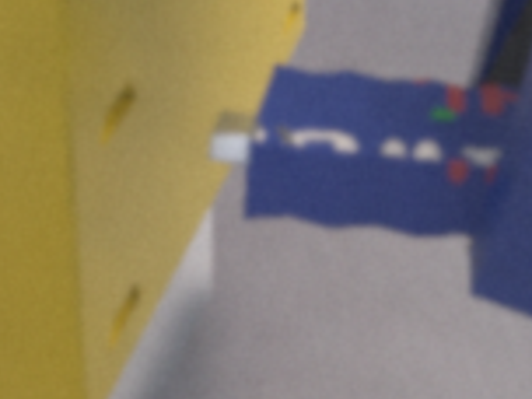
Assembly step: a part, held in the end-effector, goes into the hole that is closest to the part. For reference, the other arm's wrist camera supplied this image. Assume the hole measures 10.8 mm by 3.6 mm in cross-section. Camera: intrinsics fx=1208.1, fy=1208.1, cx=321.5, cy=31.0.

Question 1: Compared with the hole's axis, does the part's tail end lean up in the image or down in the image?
Up

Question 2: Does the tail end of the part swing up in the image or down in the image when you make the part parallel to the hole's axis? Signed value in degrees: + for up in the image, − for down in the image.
-4

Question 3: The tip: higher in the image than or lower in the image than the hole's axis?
Lower

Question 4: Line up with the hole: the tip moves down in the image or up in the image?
Up

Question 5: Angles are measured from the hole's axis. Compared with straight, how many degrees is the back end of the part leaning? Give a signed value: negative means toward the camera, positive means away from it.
+6°

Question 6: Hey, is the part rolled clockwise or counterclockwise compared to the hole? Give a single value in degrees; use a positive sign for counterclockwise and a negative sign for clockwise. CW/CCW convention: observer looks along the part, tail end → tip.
-9

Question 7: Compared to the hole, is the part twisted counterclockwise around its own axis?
No

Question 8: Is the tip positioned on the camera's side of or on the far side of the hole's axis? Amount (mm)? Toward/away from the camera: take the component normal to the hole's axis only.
Far side, 8.4 mm

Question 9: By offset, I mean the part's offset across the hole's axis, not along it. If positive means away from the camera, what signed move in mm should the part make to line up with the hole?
-8.4 mm

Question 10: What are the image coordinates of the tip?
[216, 131]

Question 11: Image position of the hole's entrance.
[119, 109]

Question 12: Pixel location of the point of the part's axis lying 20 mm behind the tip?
[391, 149]

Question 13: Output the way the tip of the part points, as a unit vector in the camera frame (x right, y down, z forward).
[-0.99, -0.10, 0.06]

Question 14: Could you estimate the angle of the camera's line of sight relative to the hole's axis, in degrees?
71°

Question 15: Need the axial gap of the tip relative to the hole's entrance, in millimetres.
9.0 mm

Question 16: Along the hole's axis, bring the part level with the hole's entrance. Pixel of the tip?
[141, 118]

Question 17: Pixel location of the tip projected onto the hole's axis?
[198, 123]

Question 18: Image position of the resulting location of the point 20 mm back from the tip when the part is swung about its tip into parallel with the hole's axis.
[388, 160]

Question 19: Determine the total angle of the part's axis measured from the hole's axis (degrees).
7°
